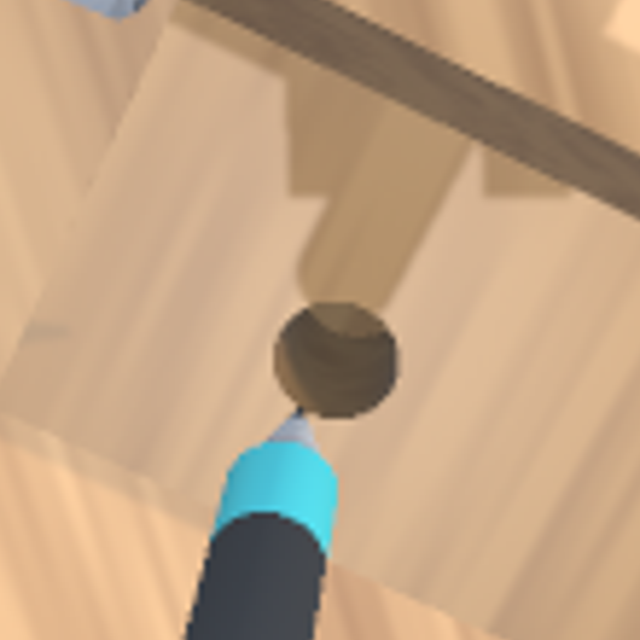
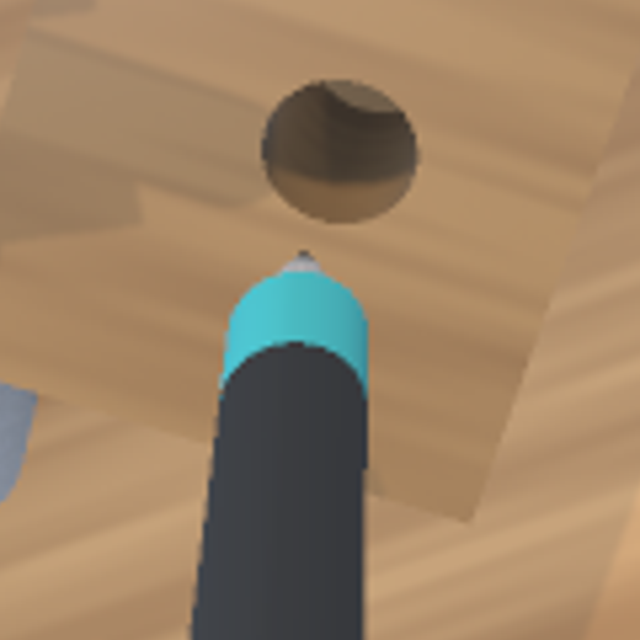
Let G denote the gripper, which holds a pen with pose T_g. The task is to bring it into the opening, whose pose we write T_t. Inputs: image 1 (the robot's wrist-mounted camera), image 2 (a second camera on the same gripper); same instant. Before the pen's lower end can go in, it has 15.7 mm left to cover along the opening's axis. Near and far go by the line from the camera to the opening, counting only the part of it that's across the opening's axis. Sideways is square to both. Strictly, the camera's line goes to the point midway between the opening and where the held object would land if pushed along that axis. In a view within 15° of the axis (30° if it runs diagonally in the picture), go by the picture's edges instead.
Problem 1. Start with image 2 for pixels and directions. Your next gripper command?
Swing the pen's tail end 7° to the left and 4° further from the camera, pivoting on its leading end. Shift the pen 2.1 mm nearer to the camera. Then slide it straight in.
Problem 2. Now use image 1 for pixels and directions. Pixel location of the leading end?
[299, 412]
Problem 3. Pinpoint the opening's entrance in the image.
[336, 361]
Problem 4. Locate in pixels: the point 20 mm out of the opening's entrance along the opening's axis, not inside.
[315, 438]
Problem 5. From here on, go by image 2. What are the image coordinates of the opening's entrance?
[339, 152]
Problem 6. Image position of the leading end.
[303, 257]
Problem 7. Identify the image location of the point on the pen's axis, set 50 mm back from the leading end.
[279, 609]
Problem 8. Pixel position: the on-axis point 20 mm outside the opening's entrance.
[299, 257]
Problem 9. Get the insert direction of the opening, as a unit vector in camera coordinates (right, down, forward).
[0.00, -0.28, 0.96]
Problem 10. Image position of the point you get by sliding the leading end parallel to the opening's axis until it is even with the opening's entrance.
[334, 175]
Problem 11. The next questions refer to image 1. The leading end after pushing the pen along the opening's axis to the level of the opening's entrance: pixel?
[316, 353]
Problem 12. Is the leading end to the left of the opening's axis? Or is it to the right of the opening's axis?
left
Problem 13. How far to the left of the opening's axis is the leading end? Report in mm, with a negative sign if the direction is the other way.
2.1
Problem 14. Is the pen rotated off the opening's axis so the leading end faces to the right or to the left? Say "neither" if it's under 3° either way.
neither
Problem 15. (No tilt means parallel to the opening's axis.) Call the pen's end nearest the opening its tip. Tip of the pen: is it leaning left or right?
Left.
